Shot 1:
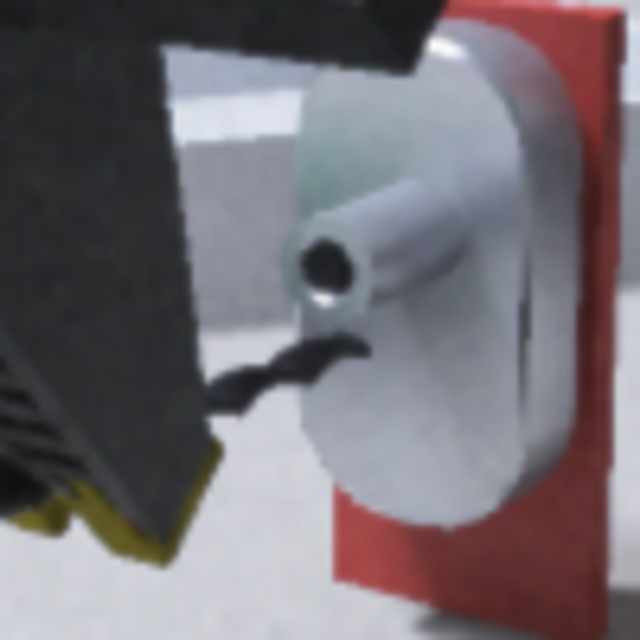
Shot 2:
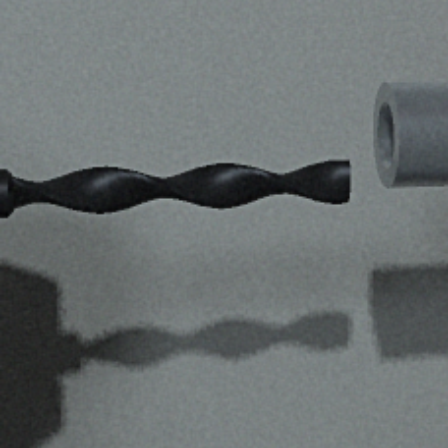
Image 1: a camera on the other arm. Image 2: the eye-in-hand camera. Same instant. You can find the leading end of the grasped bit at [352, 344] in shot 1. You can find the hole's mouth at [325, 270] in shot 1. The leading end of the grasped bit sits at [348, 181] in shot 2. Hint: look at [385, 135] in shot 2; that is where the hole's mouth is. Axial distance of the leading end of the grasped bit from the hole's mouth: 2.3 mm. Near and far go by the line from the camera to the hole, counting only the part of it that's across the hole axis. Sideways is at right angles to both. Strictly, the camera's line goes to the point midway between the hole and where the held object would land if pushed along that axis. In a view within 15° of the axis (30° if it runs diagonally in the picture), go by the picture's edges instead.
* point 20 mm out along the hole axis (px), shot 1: [195, 325]
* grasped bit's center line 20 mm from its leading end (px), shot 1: [222, 399]
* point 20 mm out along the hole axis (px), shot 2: [157, 140]
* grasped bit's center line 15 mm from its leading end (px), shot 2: [183, 187]
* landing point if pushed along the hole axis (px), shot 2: [372, 180]
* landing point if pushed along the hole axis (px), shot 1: [367, 337]
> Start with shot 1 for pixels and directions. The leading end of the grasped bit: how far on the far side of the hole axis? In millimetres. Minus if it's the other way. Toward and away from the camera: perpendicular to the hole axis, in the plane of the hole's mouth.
-1.0
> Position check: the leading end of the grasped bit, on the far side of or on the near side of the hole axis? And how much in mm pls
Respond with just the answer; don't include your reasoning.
1.0 mm to the near side
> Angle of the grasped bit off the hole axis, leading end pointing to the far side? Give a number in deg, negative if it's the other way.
0.6
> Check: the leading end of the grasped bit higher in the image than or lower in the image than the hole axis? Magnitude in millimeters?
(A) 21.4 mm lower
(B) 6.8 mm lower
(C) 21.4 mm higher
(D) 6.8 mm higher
B
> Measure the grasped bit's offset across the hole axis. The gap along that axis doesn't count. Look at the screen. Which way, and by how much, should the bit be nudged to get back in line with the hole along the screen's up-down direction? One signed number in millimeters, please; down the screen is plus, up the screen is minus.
-6.8 mm
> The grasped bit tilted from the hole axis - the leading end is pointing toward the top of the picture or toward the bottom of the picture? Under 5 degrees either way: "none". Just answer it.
none
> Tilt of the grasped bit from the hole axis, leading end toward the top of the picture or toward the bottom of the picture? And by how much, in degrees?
1.1 degrees down
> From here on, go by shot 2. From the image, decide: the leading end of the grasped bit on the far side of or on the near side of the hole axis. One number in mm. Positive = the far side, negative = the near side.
5.5
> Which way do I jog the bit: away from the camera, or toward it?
toward
